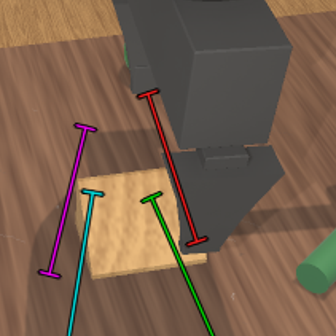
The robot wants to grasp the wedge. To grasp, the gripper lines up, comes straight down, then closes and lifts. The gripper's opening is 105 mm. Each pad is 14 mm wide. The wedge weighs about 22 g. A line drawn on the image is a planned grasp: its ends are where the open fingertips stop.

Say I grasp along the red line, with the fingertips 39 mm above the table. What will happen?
The fingers miss it, and close on air.
